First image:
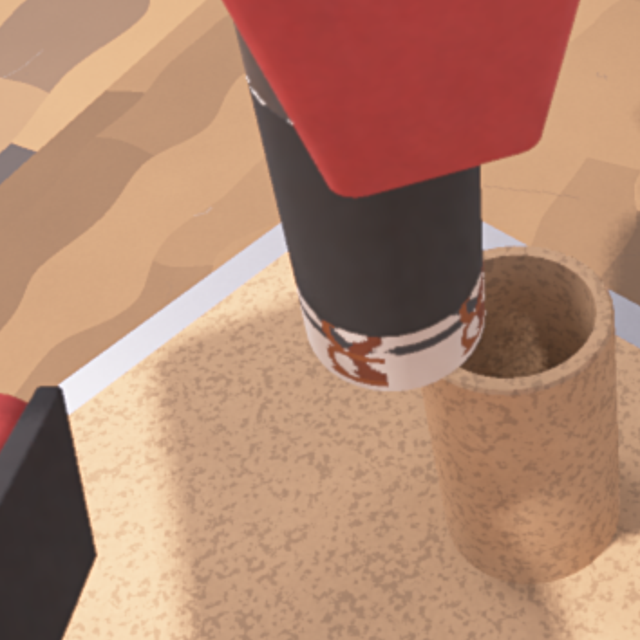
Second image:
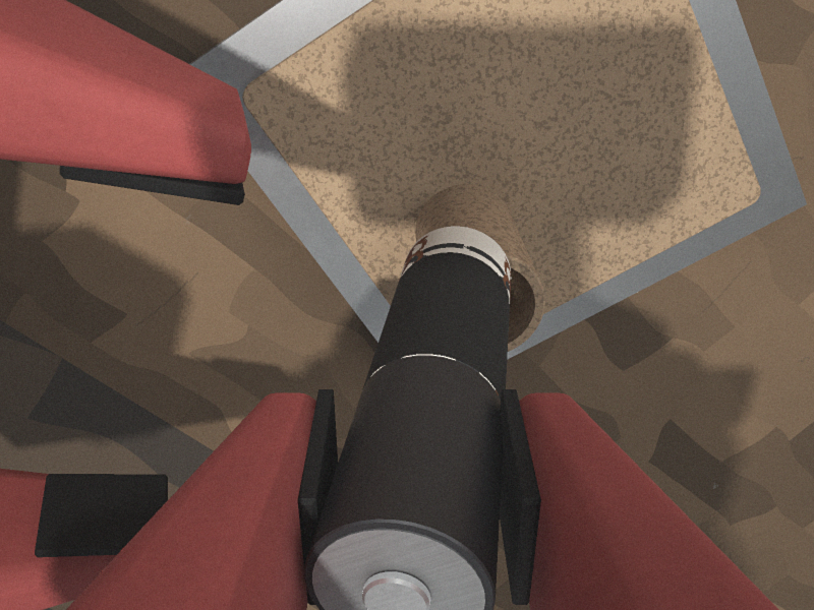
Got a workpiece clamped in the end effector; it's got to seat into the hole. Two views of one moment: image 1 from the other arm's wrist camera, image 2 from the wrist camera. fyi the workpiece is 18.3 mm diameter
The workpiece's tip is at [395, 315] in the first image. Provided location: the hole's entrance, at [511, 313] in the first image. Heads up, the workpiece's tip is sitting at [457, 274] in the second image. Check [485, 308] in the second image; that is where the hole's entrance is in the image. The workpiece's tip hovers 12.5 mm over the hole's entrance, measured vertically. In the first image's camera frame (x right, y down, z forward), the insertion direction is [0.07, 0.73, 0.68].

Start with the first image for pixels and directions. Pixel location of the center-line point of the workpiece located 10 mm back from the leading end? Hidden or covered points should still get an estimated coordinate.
[388, 258]

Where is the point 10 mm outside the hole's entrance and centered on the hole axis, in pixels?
[505, 251]

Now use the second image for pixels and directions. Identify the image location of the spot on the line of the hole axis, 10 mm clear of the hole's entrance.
[493, 334]

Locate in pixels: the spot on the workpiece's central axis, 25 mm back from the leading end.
[441, 355]

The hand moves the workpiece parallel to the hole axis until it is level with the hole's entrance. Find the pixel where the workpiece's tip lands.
[450, 244]

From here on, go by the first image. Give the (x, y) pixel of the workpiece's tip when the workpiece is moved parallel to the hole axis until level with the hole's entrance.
[411, 394]

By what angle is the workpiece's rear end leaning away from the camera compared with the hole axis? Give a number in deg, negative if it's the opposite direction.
-11

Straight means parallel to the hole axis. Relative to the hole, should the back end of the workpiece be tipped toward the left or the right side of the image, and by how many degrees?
Toward the left side, 3 degrees

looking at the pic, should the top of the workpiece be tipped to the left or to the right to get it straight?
left

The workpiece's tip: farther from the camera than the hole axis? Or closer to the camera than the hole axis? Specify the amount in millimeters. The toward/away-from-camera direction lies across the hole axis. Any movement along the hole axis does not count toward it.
9.6 mm closer

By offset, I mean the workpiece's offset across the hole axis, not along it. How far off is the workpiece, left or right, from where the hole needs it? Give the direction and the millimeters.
12.4 mm left
